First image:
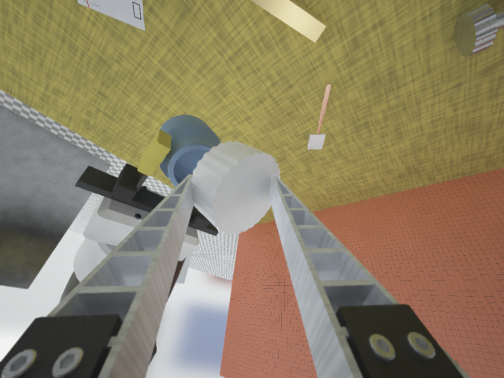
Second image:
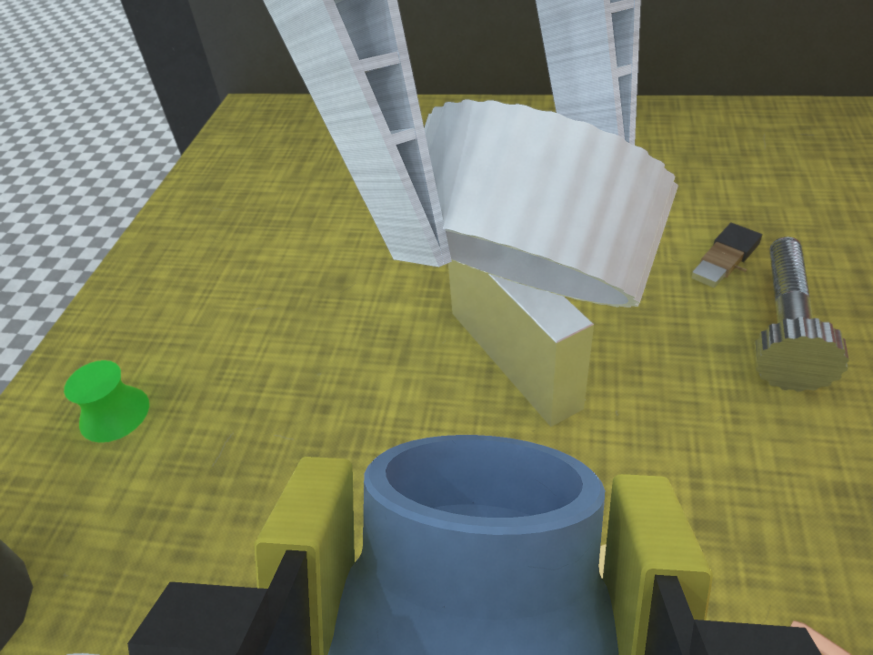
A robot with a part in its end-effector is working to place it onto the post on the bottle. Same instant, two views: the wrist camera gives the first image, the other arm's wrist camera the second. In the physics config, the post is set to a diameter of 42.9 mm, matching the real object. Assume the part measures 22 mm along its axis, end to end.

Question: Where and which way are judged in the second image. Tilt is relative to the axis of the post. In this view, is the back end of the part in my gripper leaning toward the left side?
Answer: No
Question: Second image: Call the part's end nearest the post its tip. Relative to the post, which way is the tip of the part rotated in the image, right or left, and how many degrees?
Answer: Left, 15 degrees
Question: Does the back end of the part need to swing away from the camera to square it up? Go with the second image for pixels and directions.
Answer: No
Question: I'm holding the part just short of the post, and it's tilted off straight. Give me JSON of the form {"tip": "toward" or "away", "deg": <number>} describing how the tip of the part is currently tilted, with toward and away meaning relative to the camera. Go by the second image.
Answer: {"tip": "toward", "deg": 13}
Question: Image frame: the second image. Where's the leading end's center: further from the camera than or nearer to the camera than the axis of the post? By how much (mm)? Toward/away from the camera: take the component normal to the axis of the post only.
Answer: 15 mm further
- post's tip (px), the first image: [197, 171]
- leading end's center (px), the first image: [226, 180]
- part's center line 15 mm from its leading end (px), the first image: [241, 190]
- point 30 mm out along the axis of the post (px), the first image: [205, 191]
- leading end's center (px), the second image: [512, 267]
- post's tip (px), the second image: [483, 473]
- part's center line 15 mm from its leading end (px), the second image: [537, 193]
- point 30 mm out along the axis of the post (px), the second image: [491, 309]
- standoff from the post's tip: 36 mm
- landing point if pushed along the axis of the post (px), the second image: [502, 446]
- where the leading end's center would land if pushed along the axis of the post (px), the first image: [212, 158]
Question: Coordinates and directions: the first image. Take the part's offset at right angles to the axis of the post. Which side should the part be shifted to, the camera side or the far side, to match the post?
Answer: The far side, 4 mm.
